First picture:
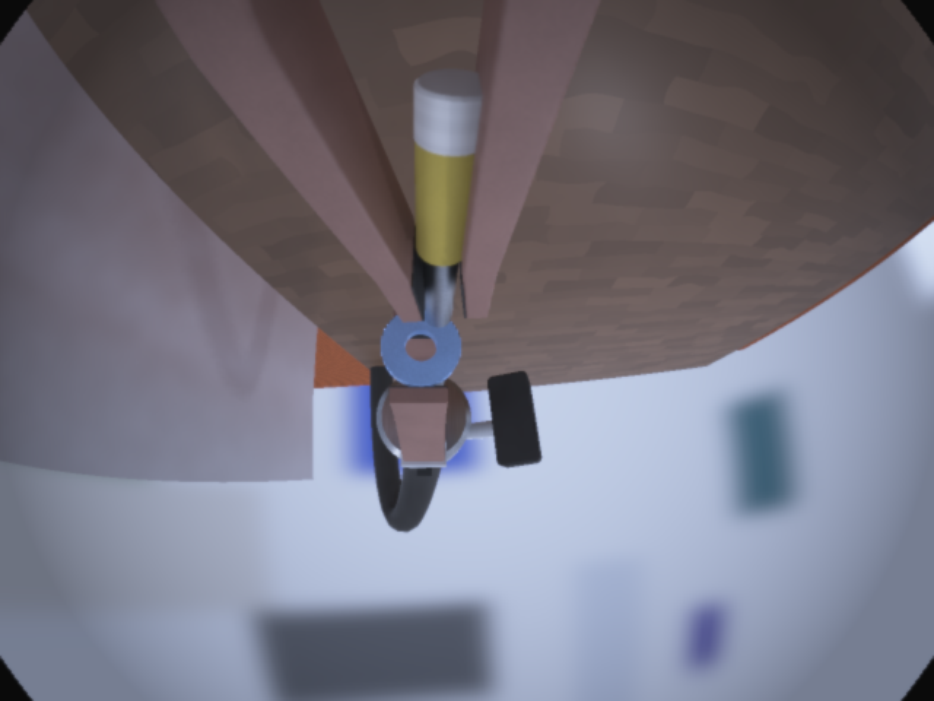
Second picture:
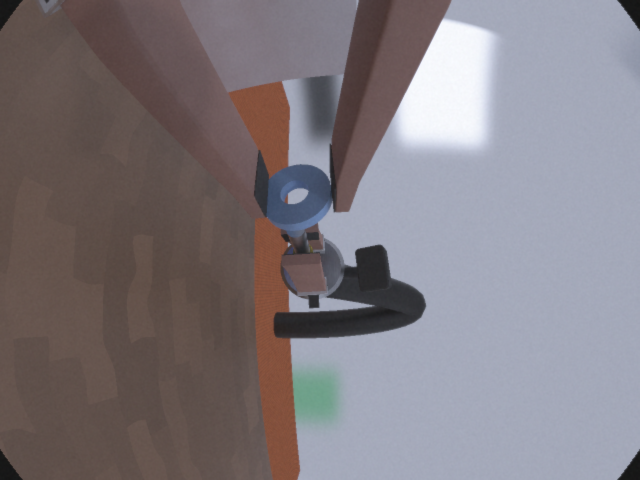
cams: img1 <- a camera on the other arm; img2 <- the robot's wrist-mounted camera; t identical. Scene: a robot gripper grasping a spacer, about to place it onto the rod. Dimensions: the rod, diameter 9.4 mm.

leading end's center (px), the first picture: (421, 345)
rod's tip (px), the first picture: (438, 315)
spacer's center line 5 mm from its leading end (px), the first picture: (420, 348)
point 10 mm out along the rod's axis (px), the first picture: (437, 328)
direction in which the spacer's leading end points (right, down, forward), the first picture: [0.17, -0.24, -0.96]
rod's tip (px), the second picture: (295, 228)
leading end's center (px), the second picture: (297, 199)
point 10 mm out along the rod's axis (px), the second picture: (292, 219)
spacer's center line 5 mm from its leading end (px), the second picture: (294, 193)
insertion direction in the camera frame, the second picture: [0.03, 0.36, 0.93]
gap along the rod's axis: 18 mm
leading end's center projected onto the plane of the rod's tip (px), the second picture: (302, 217)
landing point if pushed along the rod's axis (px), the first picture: (420, 323)
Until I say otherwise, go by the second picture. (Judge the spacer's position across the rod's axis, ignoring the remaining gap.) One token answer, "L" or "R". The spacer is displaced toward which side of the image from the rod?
R
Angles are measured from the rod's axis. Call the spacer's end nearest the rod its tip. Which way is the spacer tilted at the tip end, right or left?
Right
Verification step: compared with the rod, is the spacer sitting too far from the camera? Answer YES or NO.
YES
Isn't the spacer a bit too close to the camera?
No
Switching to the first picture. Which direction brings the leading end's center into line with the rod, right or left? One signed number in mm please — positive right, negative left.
6
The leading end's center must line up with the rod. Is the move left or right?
right
